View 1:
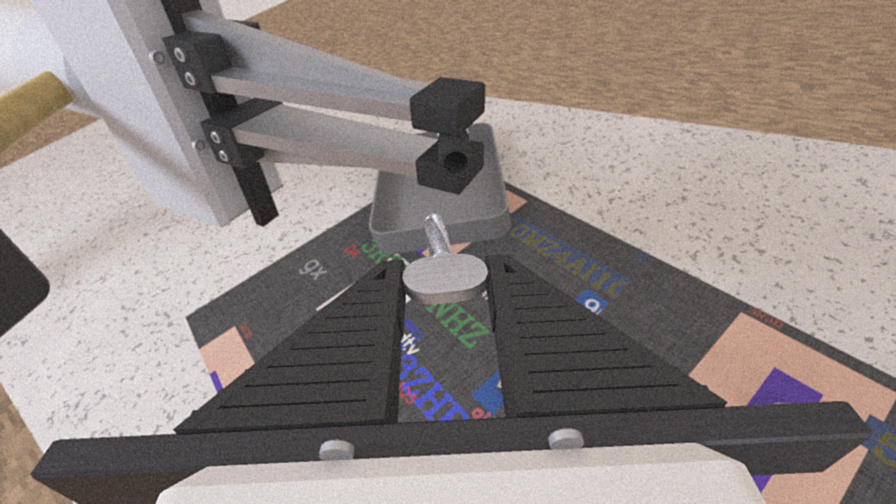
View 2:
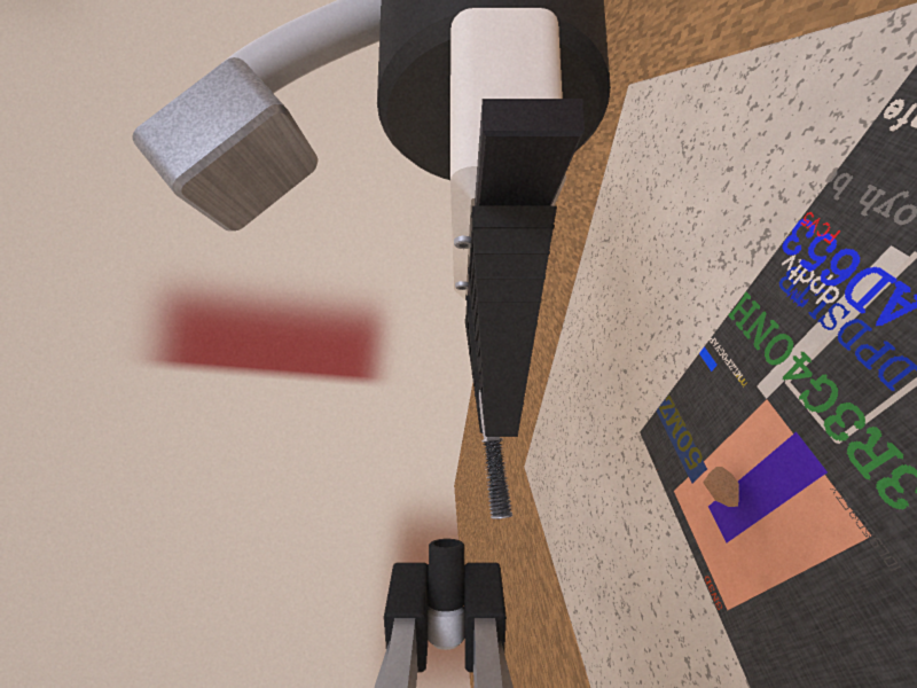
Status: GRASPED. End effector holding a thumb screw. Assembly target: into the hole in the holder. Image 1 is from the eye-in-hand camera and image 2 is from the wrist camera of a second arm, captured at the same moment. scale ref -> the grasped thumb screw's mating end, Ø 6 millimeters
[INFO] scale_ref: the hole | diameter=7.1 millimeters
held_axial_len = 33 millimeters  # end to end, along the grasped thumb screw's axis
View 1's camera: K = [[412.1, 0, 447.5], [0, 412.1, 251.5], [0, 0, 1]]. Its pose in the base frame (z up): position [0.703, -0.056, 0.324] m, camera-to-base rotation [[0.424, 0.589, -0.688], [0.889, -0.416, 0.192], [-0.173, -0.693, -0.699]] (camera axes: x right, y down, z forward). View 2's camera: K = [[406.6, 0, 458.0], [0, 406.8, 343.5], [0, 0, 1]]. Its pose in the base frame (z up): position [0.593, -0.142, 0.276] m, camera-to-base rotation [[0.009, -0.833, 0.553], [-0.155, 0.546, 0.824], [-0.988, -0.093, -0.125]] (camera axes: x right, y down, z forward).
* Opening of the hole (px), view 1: [455, 162]
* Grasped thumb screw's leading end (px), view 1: [434, 222]
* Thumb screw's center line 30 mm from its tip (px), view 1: [447, 288]
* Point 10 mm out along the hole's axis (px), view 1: [457, 181]
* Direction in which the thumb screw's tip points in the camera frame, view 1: [-0.13, -0.57, 0.81]
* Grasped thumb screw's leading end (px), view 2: [501, 517]
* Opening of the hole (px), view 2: [446, 543]
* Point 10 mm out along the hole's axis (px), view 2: [446, 504]
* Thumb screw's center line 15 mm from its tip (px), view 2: [494, 456]
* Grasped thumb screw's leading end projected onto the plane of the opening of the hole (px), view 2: [502, 551]
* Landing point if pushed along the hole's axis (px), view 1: [434, 206]
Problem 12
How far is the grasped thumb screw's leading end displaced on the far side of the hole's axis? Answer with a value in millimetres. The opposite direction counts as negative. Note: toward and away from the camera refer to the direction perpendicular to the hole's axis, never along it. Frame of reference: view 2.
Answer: -6.4
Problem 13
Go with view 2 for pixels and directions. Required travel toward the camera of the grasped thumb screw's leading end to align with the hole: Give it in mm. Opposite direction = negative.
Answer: -6.4
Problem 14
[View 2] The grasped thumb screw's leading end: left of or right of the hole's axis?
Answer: Right
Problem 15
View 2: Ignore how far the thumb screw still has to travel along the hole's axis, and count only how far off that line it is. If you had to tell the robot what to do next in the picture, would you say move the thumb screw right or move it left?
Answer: I'd say move it left.
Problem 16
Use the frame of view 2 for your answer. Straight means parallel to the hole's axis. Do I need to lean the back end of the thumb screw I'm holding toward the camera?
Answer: Yes.
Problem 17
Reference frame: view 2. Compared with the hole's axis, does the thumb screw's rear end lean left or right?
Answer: Left
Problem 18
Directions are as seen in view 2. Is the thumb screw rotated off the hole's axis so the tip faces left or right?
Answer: Right
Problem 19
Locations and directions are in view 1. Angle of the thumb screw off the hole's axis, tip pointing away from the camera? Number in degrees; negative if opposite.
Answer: 6
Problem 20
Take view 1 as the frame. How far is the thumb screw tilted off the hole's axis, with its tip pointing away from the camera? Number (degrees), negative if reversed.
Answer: 6
